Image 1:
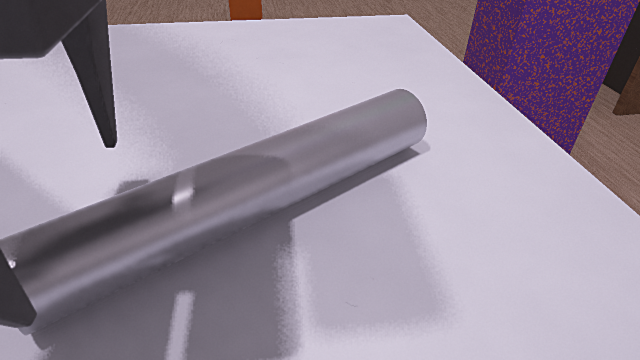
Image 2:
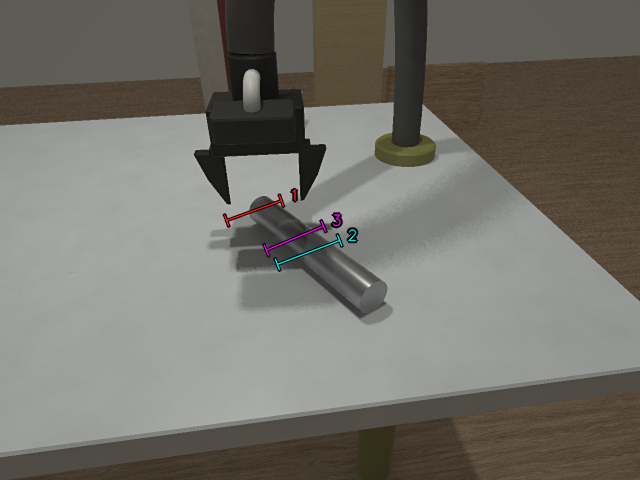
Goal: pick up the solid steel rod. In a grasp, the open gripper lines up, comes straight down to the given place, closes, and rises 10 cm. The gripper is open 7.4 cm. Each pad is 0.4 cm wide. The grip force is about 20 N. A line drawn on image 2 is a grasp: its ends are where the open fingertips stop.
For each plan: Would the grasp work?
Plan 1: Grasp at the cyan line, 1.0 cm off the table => Yes.
